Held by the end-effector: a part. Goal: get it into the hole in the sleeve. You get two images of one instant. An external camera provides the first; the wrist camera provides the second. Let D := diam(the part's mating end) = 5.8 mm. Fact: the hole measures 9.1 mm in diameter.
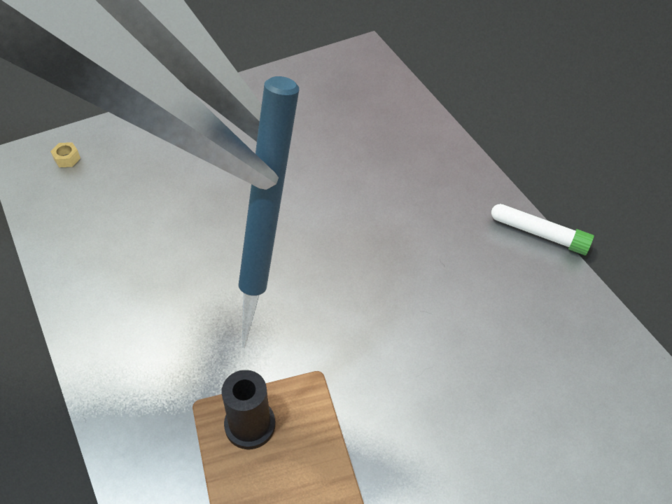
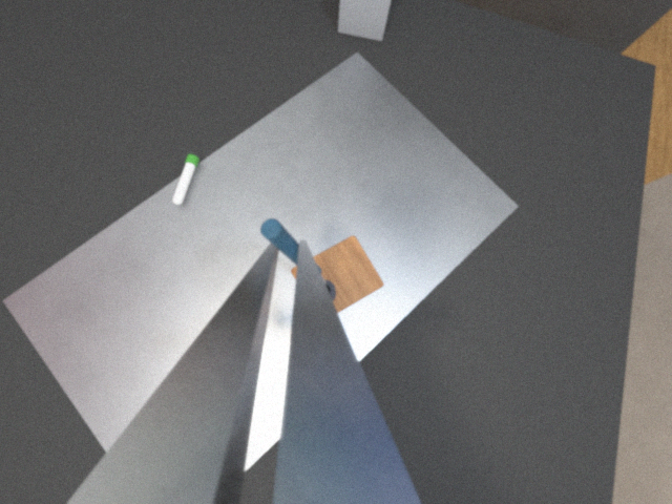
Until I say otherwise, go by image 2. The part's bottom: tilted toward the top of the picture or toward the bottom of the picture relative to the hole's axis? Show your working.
Bottom at (325, 282)
50 mm back along its center line: (305, 263)
If it were straight, that would be at (326, 271)
The difference has a component of 8.4 px toward the top of the picture
At about 1.68 px/mm, that's 8.4 / 1.68 = 5.0 mm
Its rear end leans asin(5.0 / 50) = 6° that way, so its bottom points toward the bottom of the picture
Final answer: down

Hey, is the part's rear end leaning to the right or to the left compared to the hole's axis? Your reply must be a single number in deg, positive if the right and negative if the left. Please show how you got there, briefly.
Bottom at (325, 282)
50 mm back along its center line: (305, 263)
If it were straight, that would be at (326, 271)
The difference has a component of 21.2 px to the left
At about 1.71 px/mm, that's 21.2 / 1.71 = 12.4 mm
Its rear end leans asin(12.4 / 50) = 14° that way, so its bottom points to the right
Final answer: -14

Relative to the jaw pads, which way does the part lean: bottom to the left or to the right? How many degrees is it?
right, 14°

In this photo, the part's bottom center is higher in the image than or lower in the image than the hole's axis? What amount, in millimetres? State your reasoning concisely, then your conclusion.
Bottom at (325, 282), hole at (325, 290)
Gap along the axis ≈ 33.1 mm
Pushed straight in, it lands at (324, 287)
Its miss has a component of 2.7 px toward the top of the picture
Scale that way ≈ 1.18 px/mm
Offset = 2.7 / 1.18 = 2.3 mm
Final answer: higher, 2.3 mm
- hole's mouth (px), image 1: (244, 389)
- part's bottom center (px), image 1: (243, 347)
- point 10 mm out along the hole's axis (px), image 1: (242, 377)
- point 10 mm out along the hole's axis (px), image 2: (325, 288)
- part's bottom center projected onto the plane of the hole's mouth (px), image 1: (250, 389)

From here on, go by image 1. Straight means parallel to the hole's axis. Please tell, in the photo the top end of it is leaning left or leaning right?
right
